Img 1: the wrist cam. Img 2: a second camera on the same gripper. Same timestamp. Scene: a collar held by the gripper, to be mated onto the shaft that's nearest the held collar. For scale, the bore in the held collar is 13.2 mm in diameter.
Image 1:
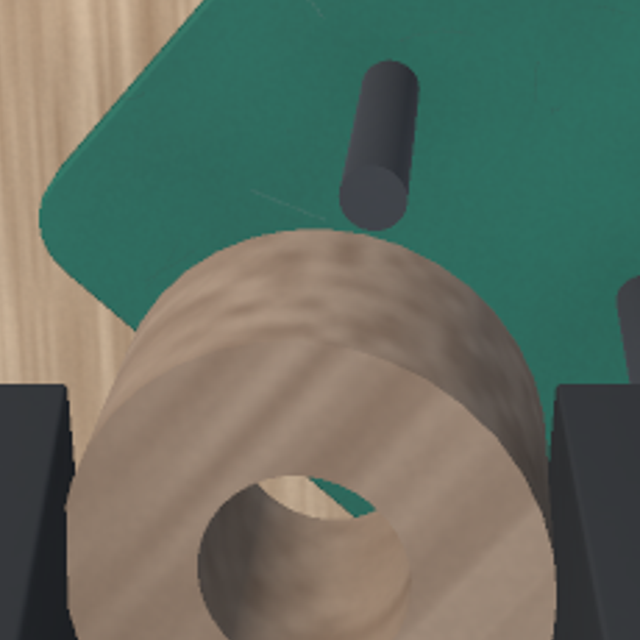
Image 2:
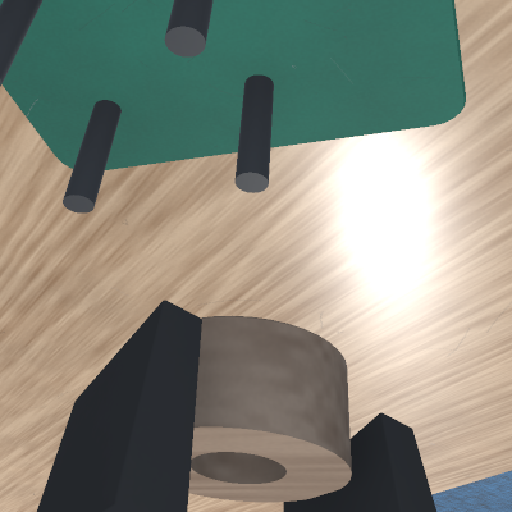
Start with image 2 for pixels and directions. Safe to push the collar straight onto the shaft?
Yes. It's lined up and straight, so guide it straight on.
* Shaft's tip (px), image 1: (373, 198)
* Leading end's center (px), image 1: (327, 432)
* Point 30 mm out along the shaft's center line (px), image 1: (341, 394)
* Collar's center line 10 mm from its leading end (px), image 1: (310, 532)
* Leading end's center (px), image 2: (245, 363)
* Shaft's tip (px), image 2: (251, 182)
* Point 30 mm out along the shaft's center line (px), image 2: (239, 342)
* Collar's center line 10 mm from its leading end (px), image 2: (240, 437)
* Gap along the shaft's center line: 33.1 mm
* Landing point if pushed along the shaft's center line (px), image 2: (257, 181)
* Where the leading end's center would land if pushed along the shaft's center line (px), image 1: (365, 207)
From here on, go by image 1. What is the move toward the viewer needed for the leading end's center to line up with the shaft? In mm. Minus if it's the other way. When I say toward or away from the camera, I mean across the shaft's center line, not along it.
+1.0
